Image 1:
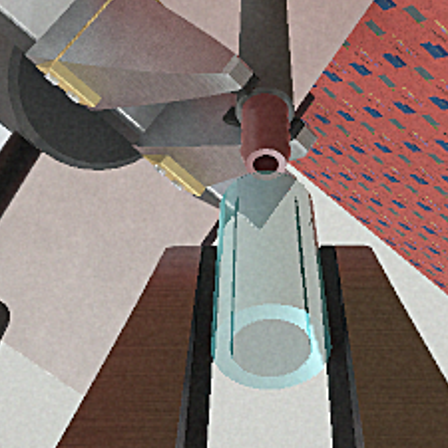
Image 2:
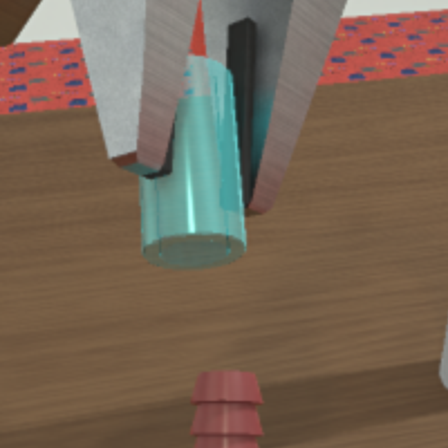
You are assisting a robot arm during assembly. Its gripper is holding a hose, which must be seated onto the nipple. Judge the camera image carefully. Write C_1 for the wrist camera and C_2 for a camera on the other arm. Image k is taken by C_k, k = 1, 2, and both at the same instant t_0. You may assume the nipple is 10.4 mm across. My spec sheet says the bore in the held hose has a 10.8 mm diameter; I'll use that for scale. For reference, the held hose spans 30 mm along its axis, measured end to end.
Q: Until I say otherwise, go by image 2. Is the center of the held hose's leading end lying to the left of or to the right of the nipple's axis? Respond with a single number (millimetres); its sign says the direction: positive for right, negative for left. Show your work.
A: Leading end at (194, 253), nipple at (226, 374)
Gap along the axis ≈ 19.1 mm
Pushed straight on, it lands at (192, 377)
Its miss has a component of 34.1 px left
Scale that way ≈ 6.88 px/mm
Offset = 34.1 / 6.88 = 5.0 mm
Answer: -5.0

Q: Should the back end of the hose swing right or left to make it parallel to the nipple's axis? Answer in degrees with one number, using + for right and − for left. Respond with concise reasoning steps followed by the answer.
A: Leading end at (194, 253)
20 mm back along its center line: (187, 137)
If it were straight, that would be at (196, 132)
The difference has a component of 9.4 px left
At about 6.25 px/mm, that's 9.4 / 6.25 = 1.5 mm
Its back end leans asin(1.5 / 20) = 4° that way, so its leading end points right
Answer: 4

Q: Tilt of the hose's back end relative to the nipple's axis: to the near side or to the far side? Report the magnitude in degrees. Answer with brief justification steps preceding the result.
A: Leading end at (194, 253)
20 mm back along its center line: (187, 137)
If it were straight, that would be at (196, 132)
The difference has a component of 4.3 px to the far side
At about 2.65 px/mm, that's 4.3 / 2.65 = 1.6 mm
Its back end leans asin(1.6 / 20) = 5° that way, so its leading end points to the near side
Answer: 5 deg to the far side

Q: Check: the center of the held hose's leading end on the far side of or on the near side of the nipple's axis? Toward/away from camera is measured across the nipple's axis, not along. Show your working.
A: Image 2: leading end at (194, 253), nipple at (226, 374)
Image 1: leading end at (266, 208), nipple at (265, 164)
Let g be the gap along the axis, d the offset away from image 2's camera, and s the offset to the right in image 2
s ≈ -5.0 mm
In image 2 it looks 18.4 mm out along the axis: 0.99 g - 0.12 d = 18.4
In image 1 it looks 0.0 mm across the axis (right is positive): 0.76 d + 0.65 s = 0.0
Solving: g = 19.1 mm, d = 4.3 mm
Answer: Far side
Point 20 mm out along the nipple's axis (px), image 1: (266, 239)
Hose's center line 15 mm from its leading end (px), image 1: (268, 269)
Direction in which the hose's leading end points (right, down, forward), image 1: [-0.02, -0.45, 0.89]
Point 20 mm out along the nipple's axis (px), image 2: (227, 239)
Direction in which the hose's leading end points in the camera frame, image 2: [0.06, 0.95, -0.30]
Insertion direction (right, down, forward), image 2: [-0.01, 0.98, -0.22]
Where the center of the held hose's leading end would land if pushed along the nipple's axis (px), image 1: (265, 139)
